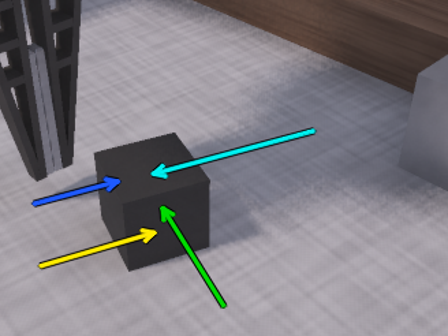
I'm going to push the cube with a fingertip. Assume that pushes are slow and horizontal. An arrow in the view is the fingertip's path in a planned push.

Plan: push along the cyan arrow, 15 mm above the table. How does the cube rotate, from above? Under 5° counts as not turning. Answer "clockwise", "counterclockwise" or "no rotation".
counterclockwise

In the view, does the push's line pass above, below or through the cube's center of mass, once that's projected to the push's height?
Above it

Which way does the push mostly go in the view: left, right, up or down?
left

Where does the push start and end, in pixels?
From (313, 131) to (153, 173)
